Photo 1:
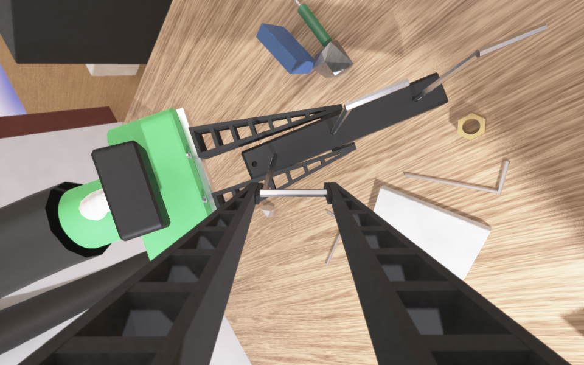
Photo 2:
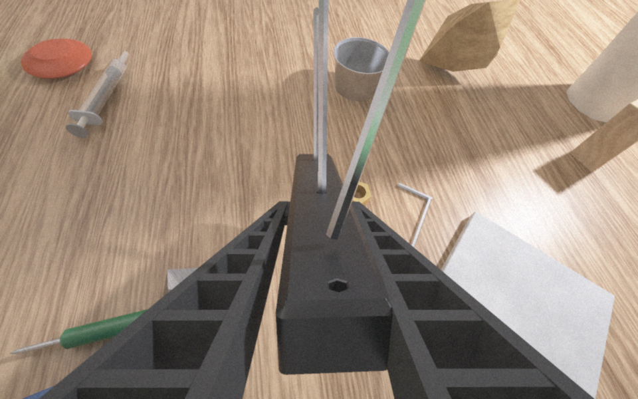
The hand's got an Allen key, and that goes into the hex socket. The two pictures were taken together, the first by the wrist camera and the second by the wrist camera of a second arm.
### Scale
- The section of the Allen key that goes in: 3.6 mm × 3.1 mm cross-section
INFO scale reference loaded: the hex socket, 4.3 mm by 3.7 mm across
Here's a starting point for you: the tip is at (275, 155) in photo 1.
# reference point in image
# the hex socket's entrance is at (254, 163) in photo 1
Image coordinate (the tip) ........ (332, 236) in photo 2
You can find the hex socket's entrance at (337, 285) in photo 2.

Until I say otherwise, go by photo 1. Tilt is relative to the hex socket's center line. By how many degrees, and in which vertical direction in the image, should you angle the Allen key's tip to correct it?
16° down
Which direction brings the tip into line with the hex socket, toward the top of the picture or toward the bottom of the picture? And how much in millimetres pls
6.0 mm down
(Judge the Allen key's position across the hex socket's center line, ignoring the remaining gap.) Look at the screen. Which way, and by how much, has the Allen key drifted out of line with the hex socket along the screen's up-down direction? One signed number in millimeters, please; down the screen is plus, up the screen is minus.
-6.0 mm
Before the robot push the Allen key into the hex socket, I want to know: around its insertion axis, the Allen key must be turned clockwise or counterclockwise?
Counterclockwise
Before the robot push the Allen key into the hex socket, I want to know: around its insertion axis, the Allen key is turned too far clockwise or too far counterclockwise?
Too far clockwise
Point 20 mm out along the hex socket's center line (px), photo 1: (248, 162)
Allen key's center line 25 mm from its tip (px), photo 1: (272, 163)
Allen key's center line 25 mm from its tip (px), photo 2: (366, 141)
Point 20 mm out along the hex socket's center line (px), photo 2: (340, 191)
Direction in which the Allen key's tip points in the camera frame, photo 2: [-0.29, 0.88, 0.36]
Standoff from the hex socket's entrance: 2.8 mm
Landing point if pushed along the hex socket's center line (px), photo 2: (332, 246)
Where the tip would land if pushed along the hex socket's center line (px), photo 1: (275, 155)
